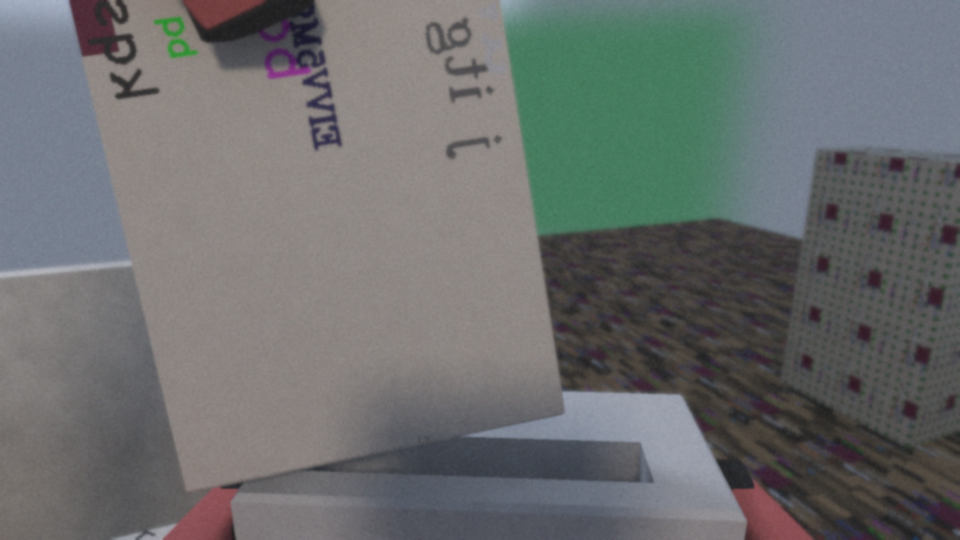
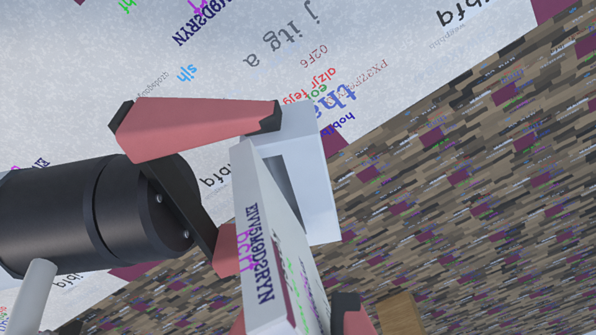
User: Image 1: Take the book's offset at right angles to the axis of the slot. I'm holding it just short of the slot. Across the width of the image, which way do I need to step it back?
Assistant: To the right.

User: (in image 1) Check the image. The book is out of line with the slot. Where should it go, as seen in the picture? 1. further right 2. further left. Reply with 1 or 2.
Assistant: 1

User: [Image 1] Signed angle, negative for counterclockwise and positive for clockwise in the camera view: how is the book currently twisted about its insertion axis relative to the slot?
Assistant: -10°

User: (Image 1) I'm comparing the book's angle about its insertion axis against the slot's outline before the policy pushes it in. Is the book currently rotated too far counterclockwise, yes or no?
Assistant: Yes.

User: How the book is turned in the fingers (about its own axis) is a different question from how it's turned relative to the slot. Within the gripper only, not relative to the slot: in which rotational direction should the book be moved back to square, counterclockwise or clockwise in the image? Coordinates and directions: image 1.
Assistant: Clockwise

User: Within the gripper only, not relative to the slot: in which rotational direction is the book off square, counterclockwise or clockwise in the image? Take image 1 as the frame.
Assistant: Counterclockwise

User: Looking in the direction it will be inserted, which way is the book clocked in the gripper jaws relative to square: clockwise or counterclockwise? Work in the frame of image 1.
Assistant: Counterclockwise

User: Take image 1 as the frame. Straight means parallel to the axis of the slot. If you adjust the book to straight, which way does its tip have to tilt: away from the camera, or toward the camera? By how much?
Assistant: Away from the camera, 12 degrees

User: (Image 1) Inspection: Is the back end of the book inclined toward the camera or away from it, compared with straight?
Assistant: The back end is inclined 12° away from the camera.

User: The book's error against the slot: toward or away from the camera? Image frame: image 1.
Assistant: Toward

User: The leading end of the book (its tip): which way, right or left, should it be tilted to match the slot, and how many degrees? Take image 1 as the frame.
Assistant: Left, 9°

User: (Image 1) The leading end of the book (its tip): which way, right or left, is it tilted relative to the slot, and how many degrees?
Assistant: Right, 9°
